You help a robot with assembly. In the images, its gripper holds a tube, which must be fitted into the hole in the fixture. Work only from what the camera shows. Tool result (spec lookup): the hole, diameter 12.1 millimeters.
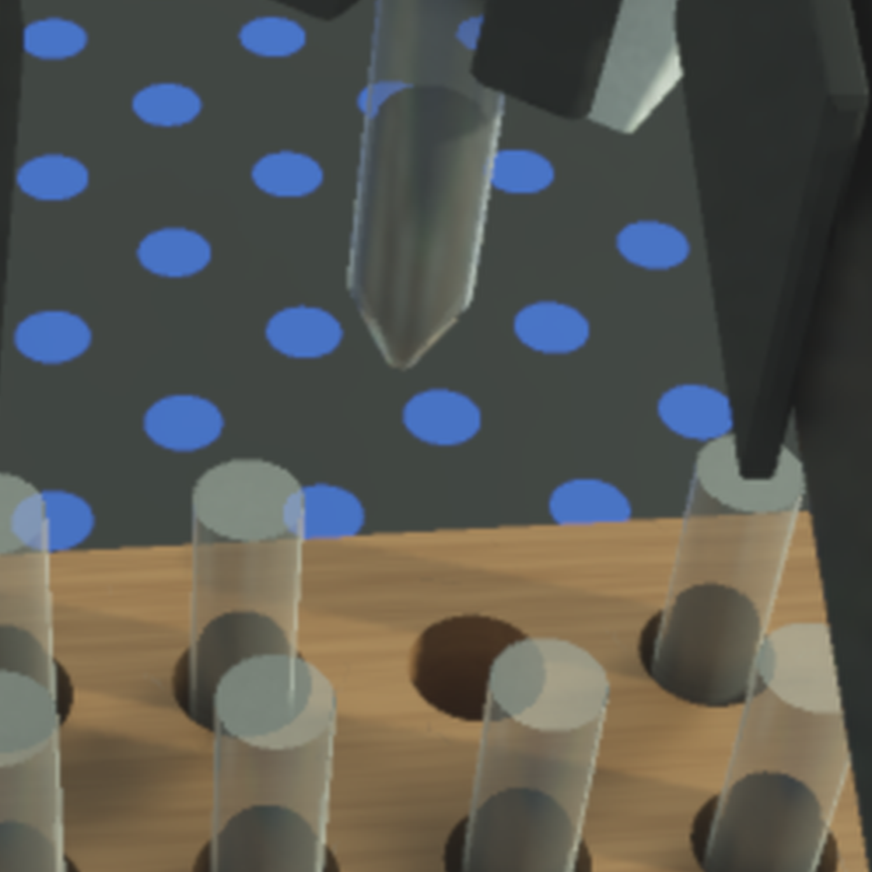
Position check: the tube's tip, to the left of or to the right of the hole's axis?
left

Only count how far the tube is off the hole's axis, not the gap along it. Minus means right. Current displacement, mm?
9 mm

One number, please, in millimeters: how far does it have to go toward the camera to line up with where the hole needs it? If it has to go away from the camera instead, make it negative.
-6 mm

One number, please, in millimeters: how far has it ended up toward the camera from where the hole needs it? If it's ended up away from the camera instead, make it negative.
+6 mm

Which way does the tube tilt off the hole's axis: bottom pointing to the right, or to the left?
left

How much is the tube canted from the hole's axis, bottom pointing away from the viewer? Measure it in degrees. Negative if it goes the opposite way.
6
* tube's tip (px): [400, 357]
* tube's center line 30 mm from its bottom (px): [442, 49]
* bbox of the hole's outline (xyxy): [407, 615, 545, 722]
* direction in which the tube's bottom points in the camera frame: [-0.05, 0.63, 0.77]
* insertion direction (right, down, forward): [-0.04, 0.71, 0.70]
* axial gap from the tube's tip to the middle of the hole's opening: 41 mm
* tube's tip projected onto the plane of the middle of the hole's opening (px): [366, 712]
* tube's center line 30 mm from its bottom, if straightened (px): [432, 18]
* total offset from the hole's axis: 11 mm
